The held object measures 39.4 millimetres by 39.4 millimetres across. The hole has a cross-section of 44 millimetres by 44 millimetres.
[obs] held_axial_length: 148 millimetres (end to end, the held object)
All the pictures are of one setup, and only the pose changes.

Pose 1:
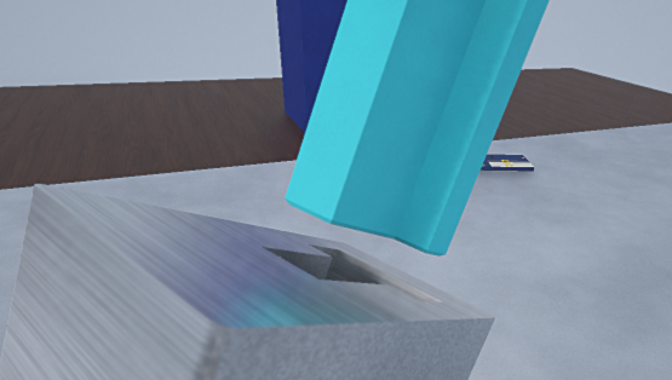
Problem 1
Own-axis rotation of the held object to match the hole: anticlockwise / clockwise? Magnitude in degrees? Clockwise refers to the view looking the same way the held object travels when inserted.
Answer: 0.0 deg
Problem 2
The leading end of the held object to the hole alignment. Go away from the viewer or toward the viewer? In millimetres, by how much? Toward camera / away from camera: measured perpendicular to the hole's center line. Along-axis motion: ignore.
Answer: 1.0 mm toward
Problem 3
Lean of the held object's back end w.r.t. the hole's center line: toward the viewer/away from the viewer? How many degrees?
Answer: 0.0 deg
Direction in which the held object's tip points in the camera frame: [-0.35, 0.91, 0.21]

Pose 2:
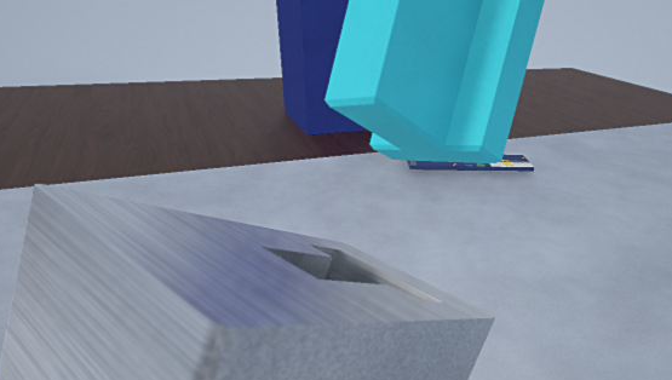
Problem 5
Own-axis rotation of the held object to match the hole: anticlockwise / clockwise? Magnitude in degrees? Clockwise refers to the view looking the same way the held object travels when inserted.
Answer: 8.1 deg anticlockwise
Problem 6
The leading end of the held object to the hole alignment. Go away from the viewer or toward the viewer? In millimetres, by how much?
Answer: 1.4 mm away
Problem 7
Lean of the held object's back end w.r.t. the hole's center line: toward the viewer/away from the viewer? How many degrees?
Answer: 9.7 deg away
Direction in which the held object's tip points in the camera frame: [-0.25, 0.97, 0.06]

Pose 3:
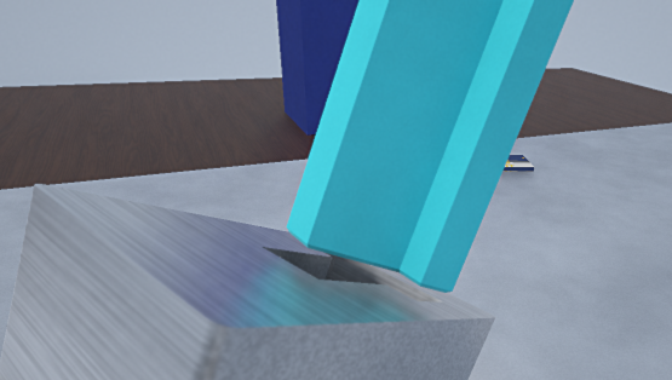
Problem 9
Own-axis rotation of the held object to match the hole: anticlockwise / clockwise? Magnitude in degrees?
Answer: 23.7 deg anticlockwise
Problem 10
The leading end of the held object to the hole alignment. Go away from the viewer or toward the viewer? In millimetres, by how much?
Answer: 0.1 mm toward
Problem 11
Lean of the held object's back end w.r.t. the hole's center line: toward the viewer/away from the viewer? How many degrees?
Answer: 0.0 deg
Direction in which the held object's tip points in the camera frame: [-0.35, 0.91, 0.22]

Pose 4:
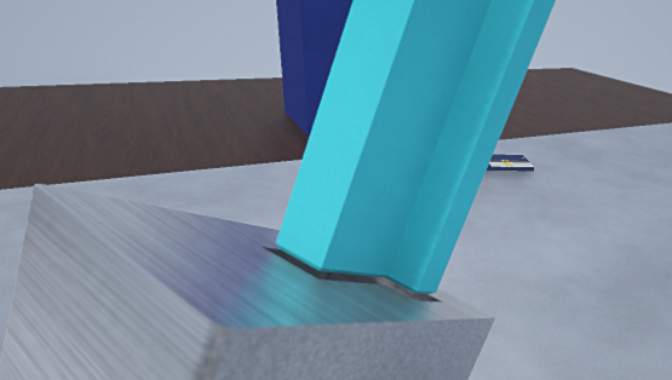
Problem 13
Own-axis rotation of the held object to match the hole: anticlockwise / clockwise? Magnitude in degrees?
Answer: 0.0 deg
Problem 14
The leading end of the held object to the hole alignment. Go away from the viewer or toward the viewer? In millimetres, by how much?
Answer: 0.0 mm
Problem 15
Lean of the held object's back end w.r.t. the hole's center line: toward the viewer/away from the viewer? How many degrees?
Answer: 0.0 deg
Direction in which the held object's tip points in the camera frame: [-0.35, 0.91, 0.22]

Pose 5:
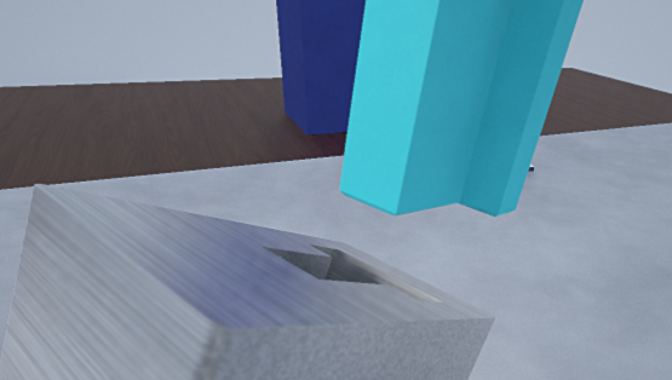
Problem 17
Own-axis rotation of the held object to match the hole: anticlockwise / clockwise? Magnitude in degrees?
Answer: 1.6 deg clockwise
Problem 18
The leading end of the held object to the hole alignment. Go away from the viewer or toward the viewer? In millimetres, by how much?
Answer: 6.8 mm away
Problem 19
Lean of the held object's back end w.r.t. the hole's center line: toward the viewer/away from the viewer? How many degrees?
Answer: 14.4 deg toward
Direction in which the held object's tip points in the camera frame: [-0.18, 0.87, 0.46]

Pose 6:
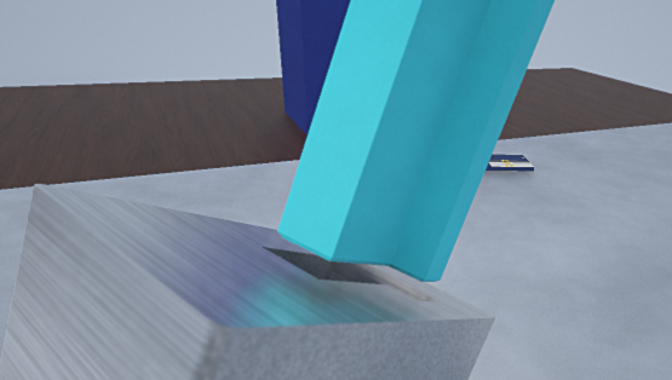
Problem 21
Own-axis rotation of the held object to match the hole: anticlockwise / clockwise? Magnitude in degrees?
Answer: 5.8 deg clockwise
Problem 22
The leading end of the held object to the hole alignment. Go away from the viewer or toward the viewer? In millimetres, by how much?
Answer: 6.0 mm away
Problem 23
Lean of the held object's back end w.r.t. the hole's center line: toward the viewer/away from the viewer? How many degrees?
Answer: 0.0 deg
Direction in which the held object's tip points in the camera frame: [-0.35, 0.91, 0.22]

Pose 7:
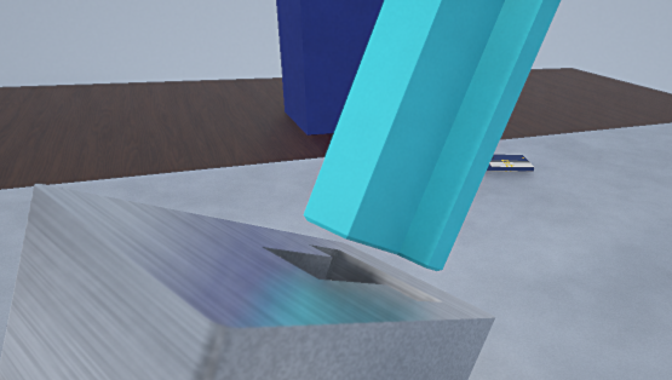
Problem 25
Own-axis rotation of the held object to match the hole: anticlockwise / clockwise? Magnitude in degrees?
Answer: 1.7 deg clockwise
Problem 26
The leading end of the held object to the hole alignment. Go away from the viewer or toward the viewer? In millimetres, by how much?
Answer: 14.0 mm toward
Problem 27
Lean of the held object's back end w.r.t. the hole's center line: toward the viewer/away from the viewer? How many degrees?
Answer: 3.0 deg away
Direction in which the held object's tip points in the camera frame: [-0.38, 0.91, 0.16]

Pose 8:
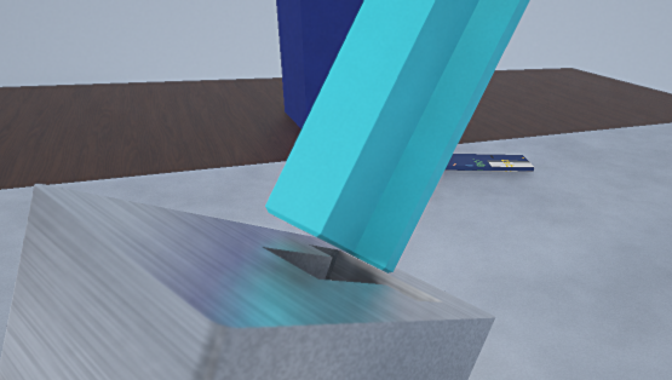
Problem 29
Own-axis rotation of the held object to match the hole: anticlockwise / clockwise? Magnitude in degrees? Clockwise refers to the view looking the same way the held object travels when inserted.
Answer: 17.4 deg clockwise
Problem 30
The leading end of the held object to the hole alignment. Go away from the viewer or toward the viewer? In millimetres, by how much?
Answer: 7.5 mm toward
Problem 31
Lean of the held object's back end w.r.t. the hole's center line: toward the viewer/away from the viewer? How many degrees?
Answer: 8.4 deg away
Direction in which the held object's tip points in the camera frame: [-0.45, 0.89, 0.05]
